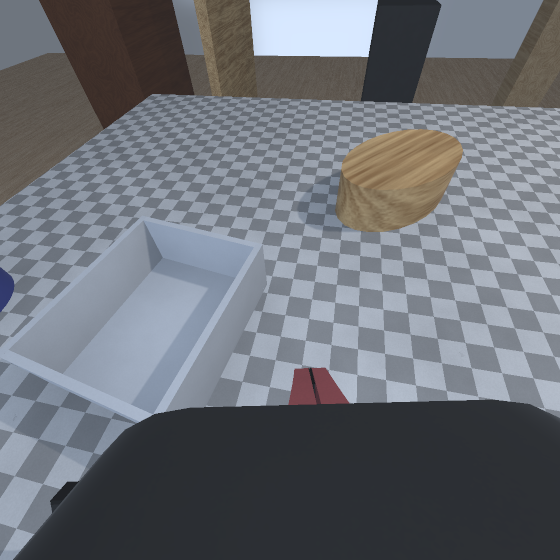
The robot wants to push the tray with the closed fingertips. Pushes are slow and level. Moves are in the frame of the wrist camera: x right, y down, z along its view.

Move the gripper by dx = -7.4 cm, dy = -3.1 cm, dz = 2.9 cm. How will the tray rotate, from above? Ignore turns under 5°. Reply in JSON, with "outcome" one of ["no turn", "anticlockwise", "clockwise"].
{"outcome": "no turn"}
